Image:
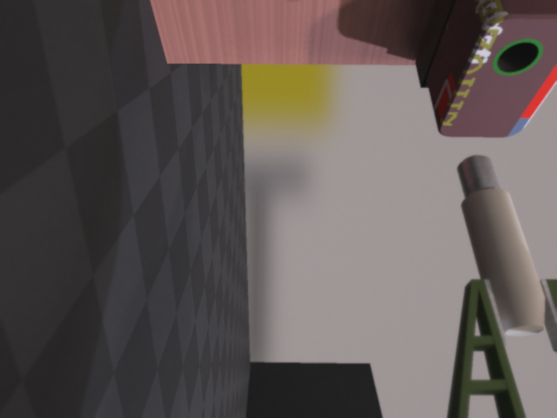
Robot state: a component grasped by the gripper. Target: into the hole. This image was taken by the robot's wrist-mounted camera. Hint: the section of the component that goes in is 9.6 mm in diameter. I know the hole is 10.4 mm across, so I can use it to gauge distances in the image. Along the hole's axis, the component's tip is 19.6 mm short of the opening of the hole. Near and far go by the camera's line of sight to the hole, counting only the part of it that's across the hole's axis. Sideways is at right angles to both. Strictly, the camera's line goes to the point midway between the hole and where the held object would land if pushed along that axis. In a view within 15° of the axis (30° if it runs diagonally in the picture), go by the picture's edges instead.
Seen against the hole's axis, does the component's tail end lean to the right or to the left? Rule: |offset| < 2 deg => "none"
none
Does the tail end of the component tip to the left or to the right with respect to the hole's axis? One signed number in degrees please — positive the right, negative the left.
1
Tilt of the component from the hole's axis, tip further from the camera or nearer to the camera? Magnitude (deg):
1 deg further
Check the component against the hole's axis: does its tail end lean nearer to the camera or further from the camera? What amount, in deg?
1 deg nearer
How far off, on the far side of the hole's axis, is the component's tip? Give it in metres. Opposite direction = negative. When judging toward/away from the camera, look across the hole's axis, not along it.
0.014
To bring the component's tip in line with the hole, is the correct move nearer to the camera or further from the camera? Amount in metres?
0.014 m nearer
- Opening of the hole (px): [517, 57]
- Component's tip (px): [472, 162]
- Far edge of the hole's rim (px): [520, 70]
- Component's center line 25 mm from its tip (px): [495, 236]
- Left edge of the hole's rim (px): [497, 65]
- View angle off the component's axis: 55 deg
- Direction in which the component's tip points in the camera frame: [0.00, -0.84, 0.54]
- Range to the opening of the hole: 14.4 cm
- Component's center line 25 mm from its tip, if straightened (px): [493, 237]
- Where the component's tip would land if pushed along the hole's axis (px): [459, 112]
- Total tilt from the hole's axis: 2 deg
